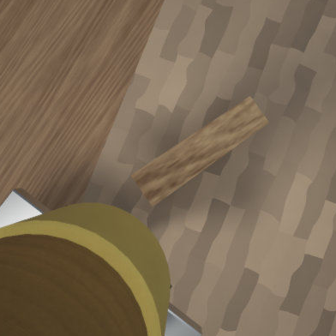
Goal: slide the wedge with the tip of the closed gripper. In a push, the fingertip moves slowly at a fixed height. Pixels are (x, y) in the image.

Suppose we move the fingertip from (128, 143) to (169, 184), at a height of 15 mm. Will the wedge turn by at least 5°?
Yes.
